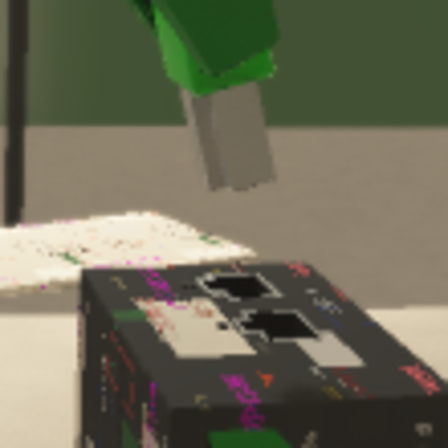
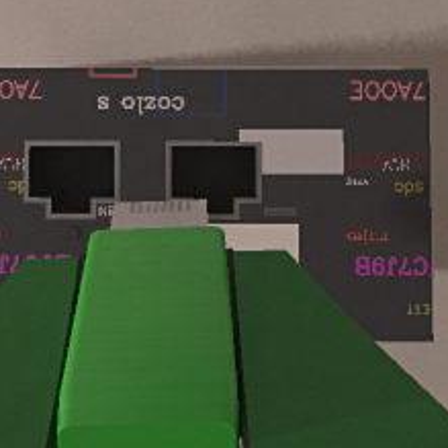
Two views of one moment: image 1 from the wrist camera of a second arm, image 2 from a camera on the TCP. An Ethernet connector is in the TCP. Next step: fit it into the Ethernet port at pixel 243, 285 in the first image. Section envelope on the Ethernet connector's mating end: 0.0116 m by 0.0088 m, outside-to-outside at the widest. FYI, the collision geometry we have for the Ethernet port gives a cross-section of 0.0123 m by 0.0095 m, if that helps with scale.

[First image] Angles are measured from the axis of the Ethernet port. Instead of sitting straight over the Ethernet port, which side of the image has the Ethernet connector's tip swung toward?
Right
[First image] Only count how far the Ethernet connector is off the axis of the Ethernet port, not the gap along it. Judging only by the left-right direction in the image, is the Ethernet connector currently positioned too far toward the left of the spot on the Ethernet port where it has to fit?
Yes
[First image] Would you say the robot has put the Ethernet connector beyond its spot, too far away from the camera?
No
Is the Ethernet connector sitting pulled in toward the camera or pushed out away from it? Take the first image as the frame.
Pulled in toward the camera, 14.8 mm.
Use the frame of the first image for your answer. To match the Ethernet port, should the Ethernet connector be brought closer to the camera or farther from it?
Farther
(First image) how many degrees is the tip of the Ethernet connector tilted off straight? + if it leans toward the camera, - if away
-6.2°
